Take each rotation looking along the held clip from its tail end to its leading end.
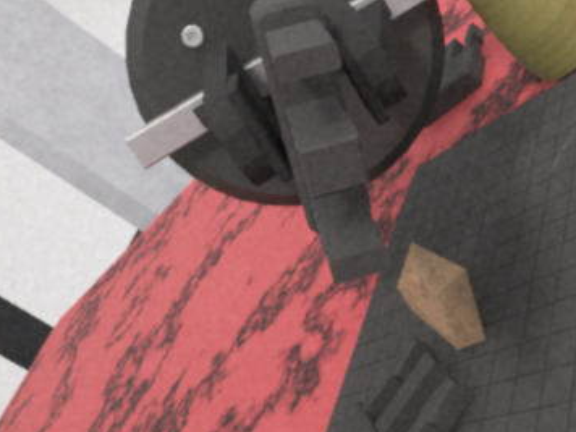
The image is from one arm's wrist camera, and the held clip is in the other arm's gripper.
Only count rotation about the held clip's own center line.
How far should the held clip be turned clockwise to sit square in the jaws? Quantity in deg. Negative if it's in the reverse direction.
17
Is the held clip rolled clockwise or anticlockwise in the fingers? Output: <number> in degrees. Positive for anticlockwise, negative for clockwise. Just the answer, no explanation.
17
